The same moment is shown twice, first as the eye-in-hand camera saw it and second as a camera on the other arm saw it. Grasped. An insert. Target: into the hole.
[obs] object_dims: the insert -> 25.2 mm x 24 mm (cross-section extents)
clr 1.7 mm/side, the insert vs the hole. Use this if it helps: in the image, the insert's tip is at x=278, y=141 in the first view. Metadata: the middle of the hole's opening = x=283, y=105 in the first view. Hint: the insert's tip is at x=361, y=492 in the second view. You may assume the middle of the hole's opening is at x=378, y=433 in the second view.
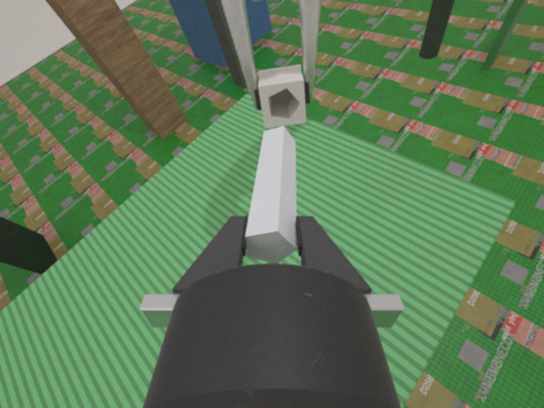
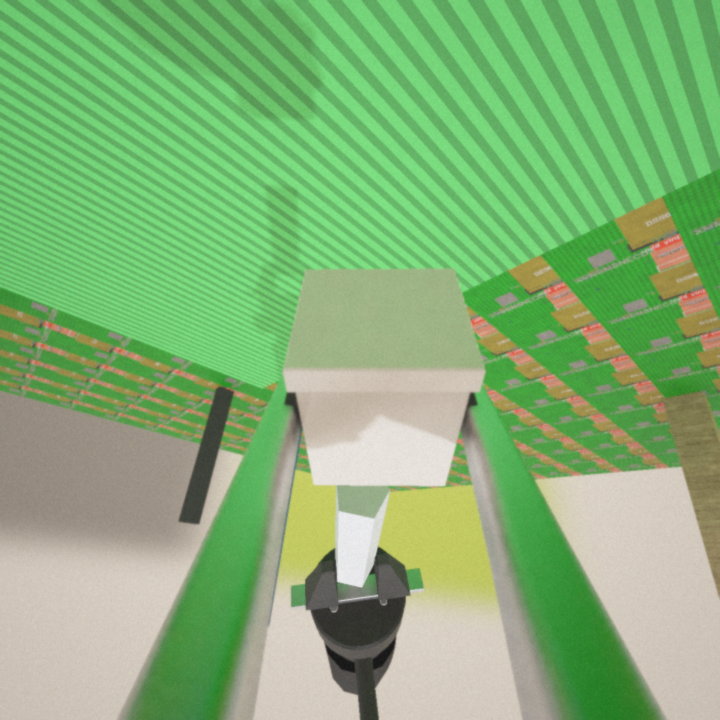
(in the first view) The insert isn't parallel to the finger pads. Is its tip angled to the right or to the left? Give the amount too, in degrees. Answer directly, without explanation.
3° right
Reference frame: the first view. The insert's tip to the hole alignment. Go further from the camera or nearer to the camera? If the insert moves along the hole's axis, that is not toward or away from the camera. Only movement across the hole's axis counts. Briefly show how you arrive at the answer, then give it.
The first view: tip at x=278, y=141, hole at x=283, y=105
The second view: tip at x=361, y=492, hole at x=378, y=433
Let g be the gap along the axis, d the offset away from the first view's camera, and s the offset to the right in the first view
s ≈ -6.2 mm
In the first view it looks 25.1 mm out along the axis: 0.33 g + 0.94 d + 0.04 s = 25.1
In the second view it looks 26.0 mm out along the axis: 0.59 g - 0.81 d - 0.07 s = 26.0
Solving: g = 54.2 mm, d = 7.9 mm
Final answer: nearer
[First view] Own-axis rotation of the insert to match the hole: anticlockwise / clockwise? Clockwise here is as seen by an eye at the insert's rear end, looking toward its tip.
anticlockwise
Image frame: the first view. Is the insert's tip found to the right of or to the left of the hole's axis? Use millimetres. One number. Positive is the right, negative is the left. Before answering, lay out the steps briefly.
Tip at x=278, y=141, hole at x=283, y=105
Gap along the axis ≈ 54.4 mm
Pushed straight in, it lands at x=277, y=114
Its miss has a component of 6.7 px to the left
Scale that way ≈ 1.09 px/mm
Offset = 6.7 / 1.09 = 6.1 mm
Final answer: -6.1
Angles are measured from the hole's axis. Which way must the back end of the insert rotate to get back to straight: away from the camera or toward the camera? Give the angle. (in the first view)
Toward the camera, 2°
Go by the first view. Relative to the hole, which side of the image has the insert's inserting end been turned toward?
Right
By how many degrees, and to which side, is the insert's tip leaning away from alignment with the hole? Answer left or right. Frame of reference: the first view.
4 degrees, right
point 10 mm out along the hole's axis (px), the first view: x=283, y=109
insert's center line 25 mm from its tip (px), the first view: x=276, y=158
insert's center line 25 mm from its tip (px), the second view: x=358, y=515
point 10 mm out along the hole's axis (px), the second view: x=377, y=450
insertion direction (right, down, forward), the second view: [-0.02, -0.72, -0.70]
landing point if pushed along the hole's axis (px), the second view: x=359, y=415
